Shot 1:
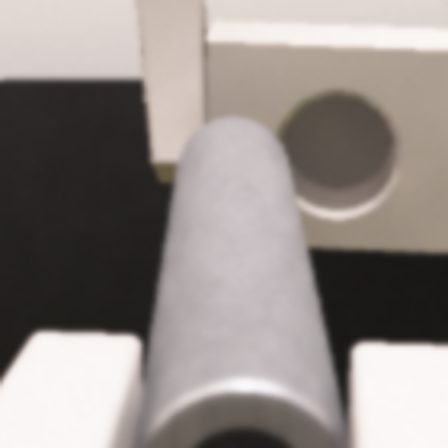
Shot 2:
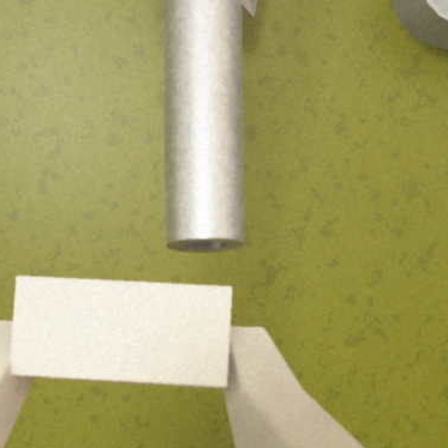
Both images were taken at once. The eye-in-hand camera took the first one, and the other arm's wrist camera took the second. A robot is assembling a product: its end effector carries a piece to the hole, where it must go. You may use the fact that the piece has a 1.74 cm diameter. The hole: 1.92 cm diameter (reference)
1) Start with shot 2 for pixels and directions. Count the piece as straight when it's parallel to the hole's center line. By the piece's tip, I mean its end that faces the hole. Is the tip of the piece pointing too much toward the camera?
No

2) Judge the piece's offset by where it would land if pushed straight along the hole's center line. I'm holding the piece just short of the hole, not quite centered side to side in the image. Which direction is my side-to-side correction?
Leftward.

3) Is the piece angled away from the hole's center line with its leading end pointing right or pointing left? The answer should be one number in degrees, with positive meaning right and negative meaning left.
4

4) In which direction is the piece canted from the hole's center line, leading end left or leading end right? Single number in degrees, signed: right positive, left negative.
4
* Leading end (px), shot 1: (233, 173)
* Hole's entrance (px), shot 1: (337, 155)
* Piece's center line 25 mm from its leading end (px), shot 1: (234, 205)
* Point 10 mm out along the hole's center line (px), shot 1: (337, 169)
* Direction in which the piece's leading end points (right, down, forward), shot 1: [-0.06, -0.34, 0.94]
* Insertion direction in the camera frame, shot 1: [0.02, -0.40, 0.92]
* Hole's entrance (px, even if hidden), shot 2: (129, 295)
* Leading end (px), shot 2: (205, 245)
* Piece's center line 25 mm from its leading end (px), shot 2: (203, 132)
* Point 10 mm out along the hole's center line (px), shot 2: (131, 251)
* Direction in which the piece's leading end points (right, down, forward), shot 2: [0.01, 1.00, 0.00]
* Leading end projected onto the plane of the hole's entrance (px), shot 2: (202, 300)
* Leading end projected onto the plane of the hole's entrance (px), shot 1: (238, 155)

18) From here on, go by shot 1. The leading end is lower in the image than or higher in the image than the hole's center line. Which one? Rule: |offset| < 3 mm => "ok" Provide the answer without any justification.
ok

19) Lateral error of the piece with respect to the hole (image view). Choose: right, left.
Left
